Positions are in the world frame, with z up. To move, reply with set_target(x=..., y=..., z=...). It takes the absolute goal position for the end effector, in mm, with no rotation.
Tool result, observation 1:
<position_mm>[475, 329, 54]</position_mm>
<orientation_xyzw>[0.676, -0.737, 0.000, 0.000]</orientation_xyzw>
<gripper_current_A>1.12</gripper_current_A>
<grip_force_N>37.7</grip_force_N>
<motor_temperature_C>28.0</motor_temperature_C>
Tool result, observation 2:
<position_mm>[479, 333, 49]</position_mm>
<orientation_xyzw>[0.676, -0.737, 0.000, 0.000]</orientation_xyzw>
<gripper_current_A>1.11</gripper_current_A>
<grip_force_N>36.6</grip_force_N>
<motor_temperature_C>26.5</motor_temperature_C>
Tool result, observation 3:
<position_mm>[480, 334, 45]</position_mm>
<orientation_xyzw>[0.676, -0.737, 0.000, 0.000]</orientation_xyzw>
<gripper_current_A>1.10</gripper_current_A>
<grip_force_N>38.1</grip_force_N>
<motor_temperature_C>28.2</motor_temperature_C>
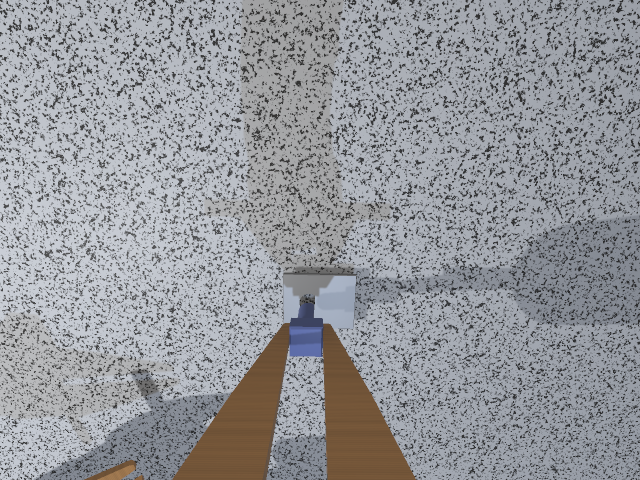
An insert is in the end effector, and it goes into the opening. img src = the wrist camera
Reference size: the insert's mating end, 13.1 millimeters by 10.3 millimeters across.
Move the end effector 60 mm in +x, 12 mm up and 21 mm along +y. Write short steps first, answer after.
Now at [480, 334, 45]
Move by [60, 21, 12]
x: 480 + 60 = 540
y: 334 + 21 = 355
z: 45 + 12 = 57
Answer: set_target(x=540, y=355, z=57)

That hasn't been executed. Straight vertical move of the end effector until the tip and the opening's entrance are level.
set_target(x=480, y=334, z=32)

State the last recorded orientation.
[0.676, -0.737, 0.000, 0.000]
